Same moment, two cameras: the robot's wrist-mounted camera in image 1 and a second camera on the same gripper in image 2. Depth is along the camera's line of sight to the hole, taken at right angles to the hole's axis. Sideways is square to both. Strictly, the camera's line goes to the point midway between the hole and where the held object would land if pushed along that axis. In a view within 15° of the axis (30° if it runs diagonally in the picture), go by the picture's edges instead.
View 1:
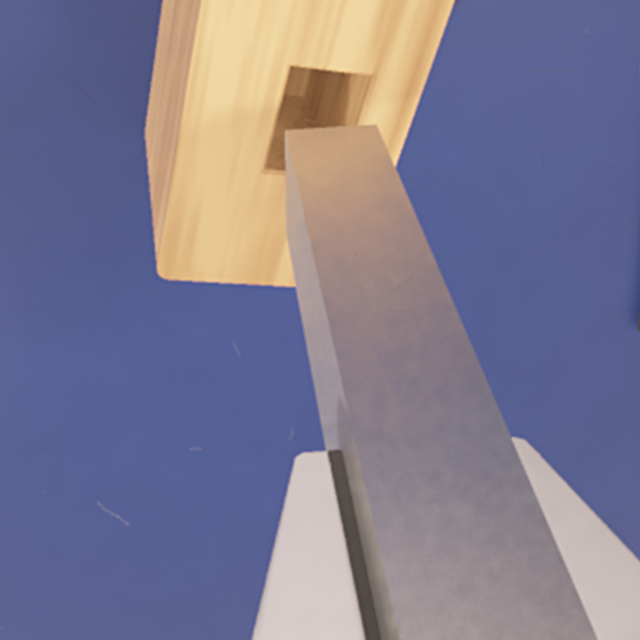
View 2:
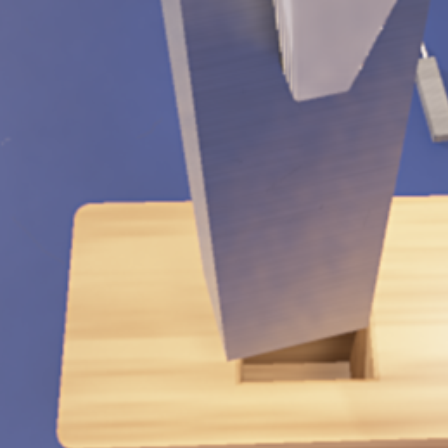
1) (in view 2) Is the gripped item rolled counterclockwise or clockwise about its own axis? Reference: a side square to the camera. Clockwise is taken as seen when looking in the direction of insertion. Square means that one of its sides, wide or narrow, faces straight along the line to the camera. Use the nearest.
counterclockwise
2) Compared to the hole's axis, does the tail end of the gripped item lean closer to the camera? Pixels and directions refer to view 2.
no
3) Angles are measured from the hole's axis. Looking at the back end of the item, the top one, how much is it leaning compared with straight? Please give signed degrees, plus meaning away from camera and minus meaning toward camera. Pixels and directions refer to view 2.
+4°
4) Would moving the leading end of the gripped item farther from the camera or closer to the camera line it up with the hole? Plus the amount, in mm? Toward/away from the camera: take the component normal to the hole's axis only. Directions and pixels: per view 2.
farther, 0.3 mm
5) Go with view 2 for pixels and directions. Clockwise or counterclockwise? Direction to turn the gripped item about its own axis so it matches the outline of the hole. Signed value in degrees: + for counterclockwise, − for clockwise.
-13
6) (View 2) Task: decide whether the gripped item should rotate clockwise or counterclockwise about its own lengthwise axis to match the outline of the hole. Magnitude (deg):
clockwise, 13°
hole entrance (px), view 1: [317, 125]
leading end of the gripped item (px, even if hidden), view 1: [328, 178]
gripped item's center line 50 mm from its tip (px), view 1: [388, 385]
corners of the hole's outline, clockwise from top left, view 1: [290, 67], [373, 76], [342, 177], [265, 171]
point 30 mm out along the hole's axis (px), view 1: [359, 213]
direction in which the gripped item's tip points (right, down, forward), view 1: [-0.05, -0.59, 0.80]
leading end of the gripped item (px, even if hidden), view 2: [284, 301]
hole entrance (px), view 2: [305, 333]
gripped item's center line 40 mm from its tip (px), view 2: [285, 136]
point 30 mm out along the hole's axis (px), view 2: [314, 252]
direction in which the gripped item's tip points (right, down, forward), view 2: [0.00, 0.51, 0.86]
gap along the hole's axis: 13.3 mm
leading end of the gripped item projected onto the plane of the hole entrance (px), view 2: [282, 333]
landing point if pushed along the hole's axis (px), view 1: [312, 142]
